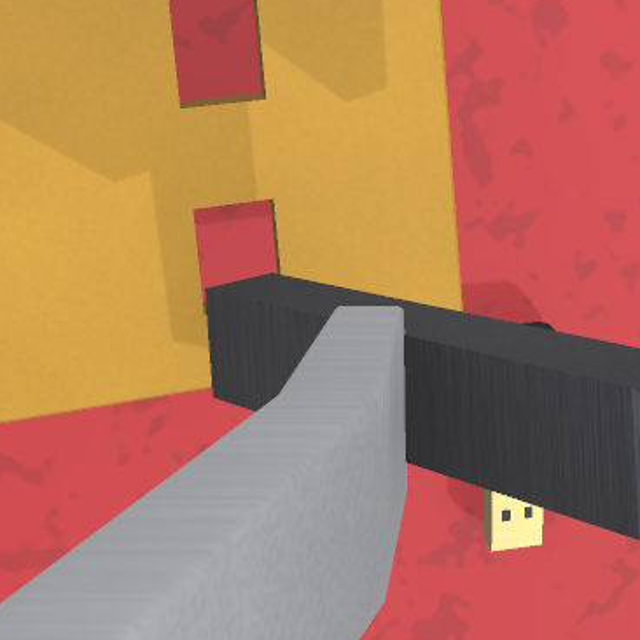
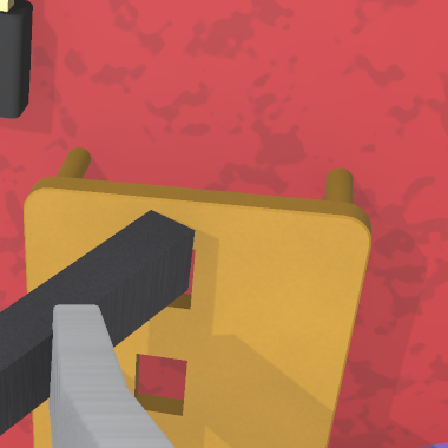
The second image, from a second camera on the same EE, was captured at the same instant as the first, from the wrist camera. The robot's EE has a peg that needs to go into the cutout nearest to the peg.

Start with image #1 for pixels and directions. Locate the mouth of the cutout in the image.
(238, 256)

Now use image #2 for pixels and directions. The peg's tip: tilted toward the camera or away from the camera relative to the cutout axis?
Toward

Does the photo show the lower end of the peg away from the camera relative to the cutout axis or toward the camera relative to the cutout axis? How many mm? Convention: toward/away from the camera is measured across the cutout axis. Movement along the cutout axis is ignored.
Toward, 9 mm

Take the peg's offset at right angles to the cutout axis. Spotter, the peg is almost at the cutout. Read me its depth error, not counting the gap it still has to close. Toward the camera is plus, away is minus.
+9 mm

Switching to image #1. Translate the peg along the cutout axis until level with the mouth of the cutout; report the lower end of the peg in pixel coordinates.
(237, 324)

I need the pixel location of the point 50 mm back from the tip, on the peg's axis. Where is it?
(523, 408)

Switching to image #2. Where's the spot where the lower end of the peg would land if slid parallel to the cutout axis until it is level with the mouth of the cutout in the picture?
(174, 238)

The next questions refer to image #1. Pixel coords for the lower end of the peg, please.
(239, 333)

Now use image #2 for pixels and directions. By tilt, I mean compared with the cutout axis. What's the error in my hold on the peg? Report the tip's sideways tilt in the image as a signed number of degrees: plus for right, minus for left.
27°

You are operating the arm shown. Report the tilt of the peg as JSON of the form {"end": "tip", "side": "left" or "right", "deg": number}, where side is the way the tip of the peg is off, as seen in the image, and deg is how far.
{"end": "tip", "side": "right", "deg": 27}

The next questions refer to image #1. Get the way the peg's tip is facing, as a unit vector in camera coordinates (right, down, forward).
[-0.71, -0.01, 0.70]

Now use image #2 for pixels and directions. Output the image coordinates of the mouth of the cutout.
(166, 277)

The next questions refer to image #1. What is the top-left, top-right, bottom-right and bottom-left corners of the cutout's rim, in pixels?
(192, 209), (273, 198), (283, 302), (204, 315)

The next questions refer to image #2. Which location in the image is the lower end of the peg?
(172, 248)

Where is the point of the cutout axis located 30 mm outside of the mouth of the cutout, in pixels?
(139, 373)

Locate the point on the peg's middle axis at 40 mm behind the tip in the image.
(19, 359)

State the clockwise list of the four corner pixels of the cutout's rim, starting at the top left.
(142, 243), (195, 249), (190, 309), (139, 303)

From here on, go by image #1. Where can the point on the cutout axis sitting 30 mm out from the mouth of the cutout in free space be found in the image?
(264, 333)

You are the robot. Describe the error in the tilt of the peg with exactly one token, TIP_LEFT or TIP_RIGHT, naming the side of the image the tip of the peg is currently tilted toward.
TIP_LEFT

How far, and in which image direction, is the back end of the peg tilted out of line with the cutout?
29° to the right
